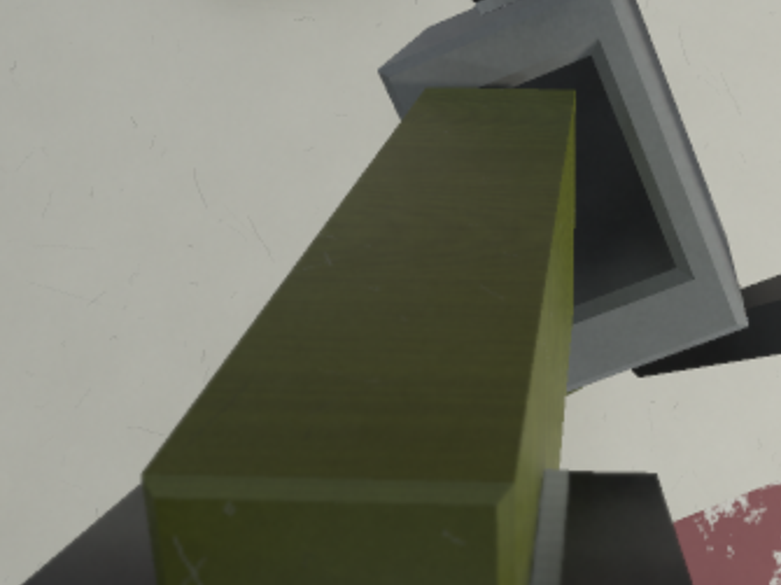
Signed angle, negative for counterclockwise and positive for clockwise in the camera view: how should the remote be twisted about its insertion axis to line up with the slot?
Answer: -23°

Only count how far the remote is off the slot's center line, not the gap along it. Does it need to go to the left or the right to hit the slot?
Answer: right

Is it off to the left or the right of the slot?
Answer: left

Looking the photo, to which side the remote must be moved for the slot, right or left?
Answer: Right

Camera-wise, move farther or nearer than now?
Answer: Nearer

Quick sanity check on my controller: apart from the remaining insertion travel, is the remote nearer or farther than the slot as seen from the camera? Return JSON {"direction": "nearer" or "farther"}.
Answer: {"direction": "farther"}

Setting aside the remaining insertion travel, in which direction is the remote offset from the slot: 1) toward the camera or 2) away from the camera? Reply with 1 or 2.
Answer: 2
